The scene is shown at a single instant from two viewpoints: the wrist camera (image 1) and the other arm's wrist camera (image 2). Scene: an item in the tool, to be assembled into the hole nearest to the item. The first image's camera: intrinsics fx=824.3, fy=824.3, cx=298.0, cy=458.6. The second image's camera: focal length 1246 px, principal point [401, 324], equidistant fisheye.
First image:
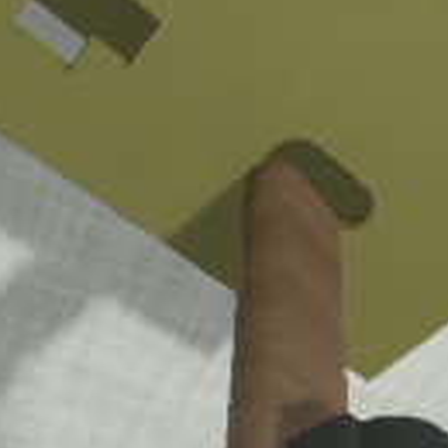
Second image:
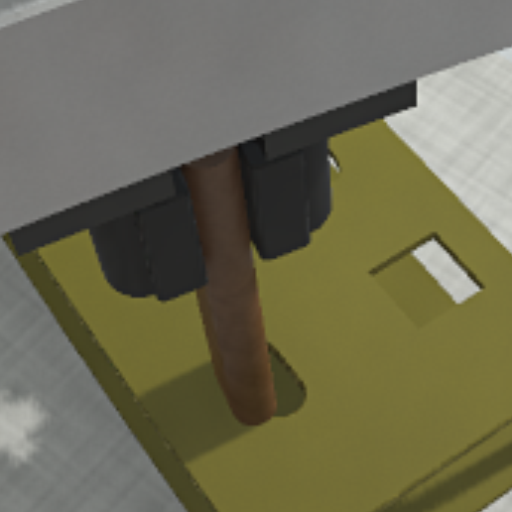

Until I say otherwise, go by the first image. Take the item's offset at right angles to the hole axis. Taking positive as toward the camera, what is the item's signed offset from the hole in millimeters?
-3 mm

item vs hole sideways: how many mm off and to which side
4 mm, left

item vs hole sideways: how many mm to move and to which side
4 mm, right

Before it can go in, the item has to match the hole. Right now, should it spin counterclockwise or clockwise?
counterclockwise
